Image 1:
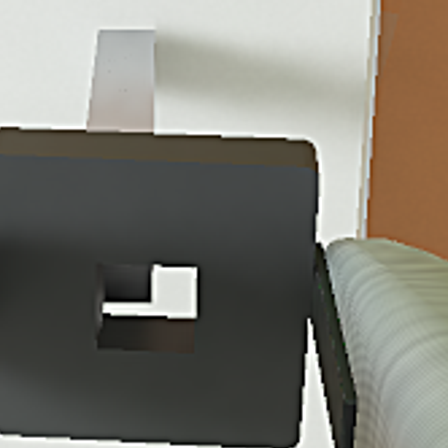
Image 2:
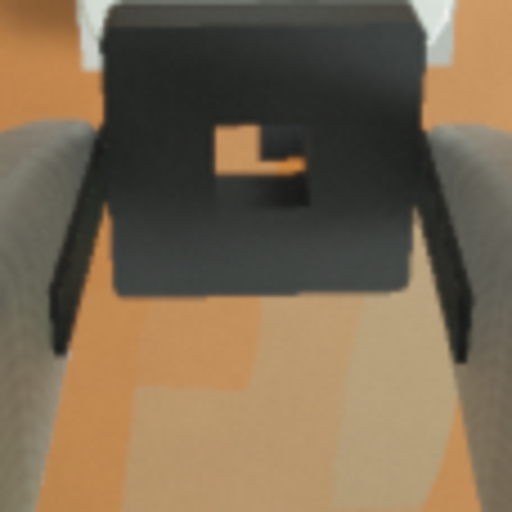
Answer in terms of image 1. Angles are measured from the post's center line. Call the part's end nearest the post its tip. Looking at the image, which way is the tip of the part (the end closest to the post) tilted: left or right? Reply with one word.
right

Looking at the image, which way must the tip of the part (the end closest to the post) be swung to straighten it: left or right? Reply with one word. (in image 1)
left

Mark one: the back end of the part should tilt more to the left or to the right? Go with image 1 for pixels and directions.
right

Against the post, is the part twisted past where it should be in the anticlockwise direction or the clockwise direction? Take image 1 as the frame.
clockwise

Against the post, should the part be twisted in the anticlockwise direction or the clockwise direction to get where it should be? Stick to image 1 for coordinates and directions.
anticlockwise

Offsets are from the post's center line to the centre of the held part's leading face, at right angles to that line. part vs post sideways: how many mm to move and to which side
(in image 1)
2.9 mm, left

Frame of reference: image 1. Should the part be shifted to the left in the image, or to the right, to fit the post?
It should be shifted to the left.
